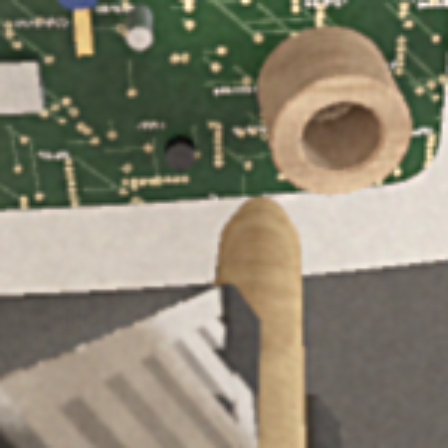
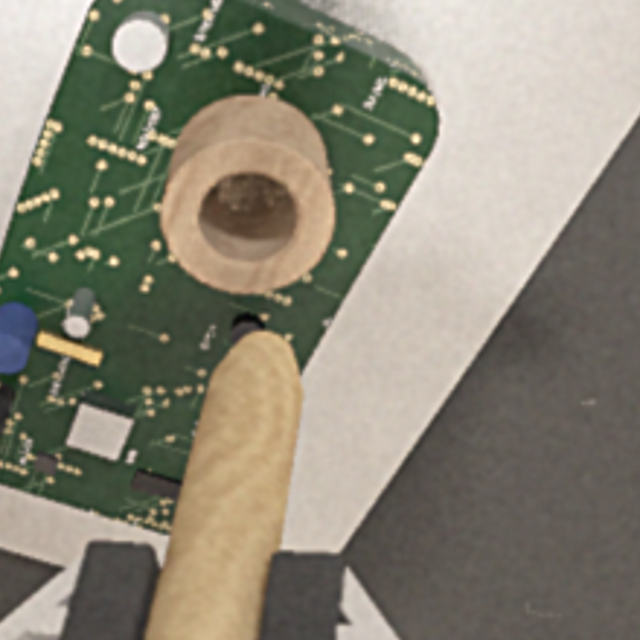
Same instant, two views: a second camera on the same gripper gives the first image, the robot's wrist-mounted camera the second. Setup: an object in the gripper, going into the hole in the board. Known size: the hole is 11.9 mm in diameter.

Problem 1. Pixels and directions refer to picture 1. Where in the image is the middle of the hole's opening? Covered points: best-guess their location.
(342, 139)
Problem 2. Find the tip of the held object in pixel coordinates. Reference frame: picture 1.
(261, 217)
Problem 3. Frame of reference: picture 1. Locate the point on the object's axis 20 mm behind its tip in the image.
(256, 304)
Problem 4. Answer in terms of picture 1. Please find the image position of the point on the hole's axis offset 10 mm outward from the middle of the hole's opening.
(356, 179)
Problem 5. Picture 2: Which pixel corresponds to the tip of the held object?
(264, 354)
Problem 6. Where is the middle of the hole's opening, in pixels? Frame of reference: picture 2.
(247, 220)
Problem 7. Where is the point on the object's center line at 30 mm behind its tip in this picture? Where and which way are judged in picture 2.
(223, 552)
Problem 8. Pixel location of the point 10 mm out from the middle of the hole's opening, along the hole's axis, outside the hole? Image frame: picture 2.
(246, 261)
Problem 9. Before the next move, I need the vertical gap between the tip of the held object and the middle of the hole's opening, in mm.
7 mm
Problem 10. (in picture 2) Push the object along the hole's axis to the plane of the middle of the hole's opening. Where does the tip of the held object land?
(264, 324)
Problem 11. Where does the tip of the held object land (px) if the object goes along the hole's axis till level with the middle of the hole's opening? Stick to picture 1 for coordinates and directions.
(255, 189)
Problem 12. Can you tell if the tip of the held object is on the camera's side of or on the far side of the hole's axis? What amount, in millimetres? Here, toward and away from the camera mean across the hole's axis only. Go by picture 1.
far side, 5 mm
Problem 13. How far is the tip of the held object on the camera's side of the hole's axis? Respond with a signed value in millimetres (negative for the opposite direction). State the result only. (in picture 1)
-5
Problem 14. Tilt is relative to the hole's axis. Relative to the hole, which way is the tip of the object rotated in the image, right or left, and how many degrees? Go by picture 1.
Right, 7 degrees
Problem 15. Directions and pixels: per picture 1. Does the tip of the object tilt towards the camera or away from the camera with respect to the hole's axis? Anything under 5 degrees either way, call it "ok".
away
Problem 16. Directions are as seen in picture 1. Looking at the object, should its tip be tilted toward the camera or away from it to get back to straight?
toward
